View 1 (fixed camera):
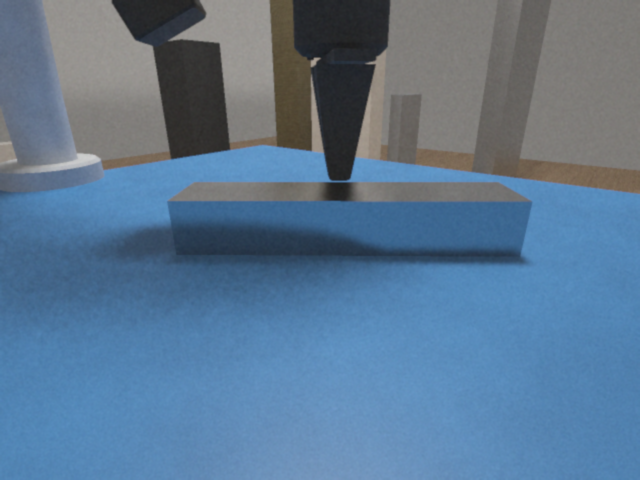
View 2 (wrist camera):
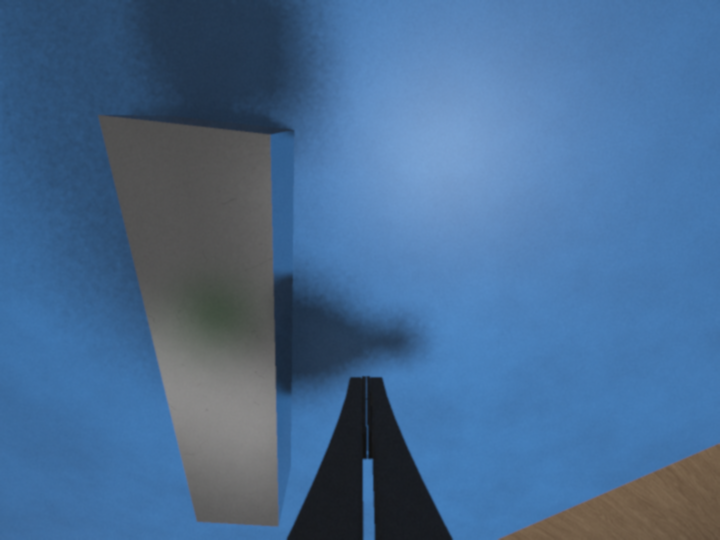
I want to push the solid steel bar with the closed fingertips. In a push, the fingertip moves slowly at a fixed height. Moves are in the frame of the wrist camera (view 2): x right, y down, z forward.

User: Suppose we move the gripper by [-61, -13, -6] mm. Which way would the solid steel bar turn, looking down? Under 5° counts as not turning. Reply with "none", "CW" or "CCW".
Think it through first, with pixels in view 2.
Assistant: The push goes from [366, 388] to [210, 361].
In view 2, it goes mostly left.
The center of mass is at [235, 365]. Projected to the push's height, it's at [227, 381].
The push's line passes above the center of mass.
Pushing left, above the center of mass, turns it counterclockwise.
Answer: CCW

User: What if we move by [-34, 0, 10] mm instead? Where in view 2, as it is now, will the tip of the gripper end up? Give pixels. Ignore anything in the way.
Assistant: [289, 379]
